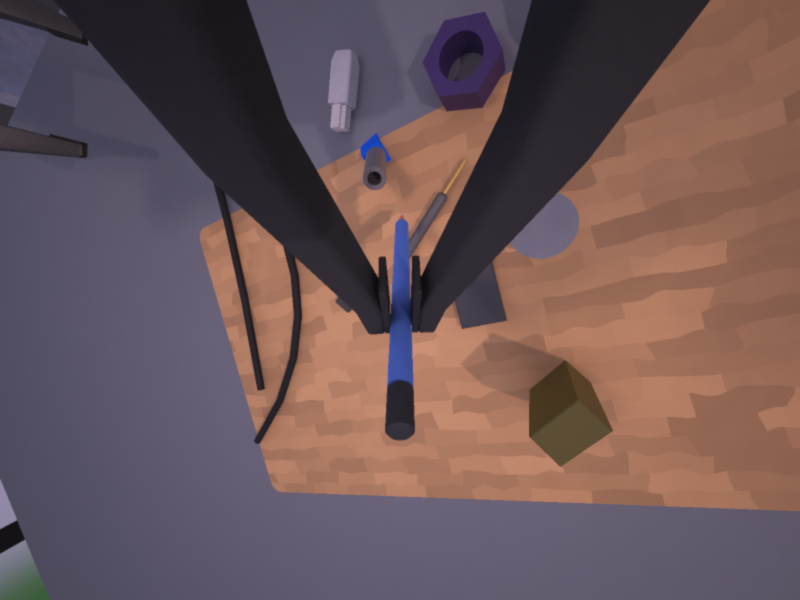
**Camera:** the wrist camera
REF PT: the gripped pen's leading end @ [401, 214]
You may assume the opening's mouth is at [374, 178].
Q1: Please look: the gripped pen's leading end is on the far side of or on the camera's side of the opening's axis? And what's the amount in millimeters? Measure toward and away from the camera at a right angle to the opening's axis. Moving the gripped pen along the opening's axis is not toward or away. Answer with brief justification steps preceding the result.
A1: Leading end at [401, 214], opening at [374, 178]
Gap along the axis ≈ 1.2 mm
Pushed straight in, it lands at [401, 213]
Its miss has a component of 34.8 px away from the camera
Scale that way ≈ 1.56 px/mm
Offset = 34.8 / 1.56 = 22.3 mm
So: 22.3 mm to the far side

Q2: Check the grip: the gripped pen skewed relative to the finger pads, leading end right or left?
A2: Right

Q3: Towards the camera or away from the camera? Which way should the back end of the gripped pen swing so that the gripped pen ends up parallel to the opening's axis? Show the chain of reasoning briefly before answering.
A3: If it were straight, the gripped pen would be seen about 27° from end-on
It's seen about 22° from end-on
Its back end leans 27 - 22 = 5° towards the camera, so its leading end points away from the camera
So: Away
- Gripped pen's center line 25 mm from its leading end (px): [401, 231]
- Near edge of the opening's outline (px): [374, 171]
